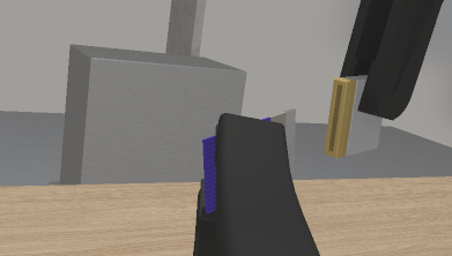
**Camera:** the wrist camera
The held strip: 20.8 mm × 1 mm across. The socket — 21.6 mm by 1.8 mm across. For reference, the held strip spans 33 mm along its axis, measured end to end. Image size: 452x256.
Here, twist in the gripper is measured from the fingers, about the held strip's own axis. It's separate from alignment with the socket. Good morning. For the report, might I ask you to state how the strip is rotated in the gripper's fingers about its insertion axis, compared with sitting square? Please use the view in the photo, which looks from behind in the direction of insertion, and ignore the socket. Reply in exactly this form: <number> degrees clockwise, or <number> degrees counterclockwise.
22 degrees counterclockwise

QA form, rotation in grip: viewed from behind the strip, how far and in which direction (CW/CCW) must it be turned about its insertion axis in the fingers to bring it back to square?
22° CW

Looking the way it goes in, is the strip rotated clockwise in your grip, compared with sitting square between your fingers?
No

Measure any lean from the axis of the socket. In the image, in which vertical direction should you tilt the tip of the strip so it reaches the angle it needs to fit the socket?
Down

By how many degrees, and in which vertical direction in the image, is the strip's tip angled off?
8° up

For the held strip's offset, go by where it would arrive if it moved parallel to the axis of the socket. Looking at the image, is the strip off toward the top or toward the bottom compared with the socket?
It's off toward the bottom of the image.

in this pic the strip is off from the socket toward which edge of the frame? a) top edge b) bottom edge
b

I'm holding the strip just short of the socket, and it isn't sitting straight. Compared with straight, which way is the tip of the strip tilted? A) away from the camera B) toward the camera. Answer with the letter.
B

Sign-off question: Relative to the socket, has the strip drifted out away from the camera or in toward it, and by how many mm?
Out away from the camera, 1 mm

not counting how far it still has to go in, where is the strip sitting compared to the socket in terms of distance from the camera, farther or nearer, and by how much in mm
farther, 1 mm
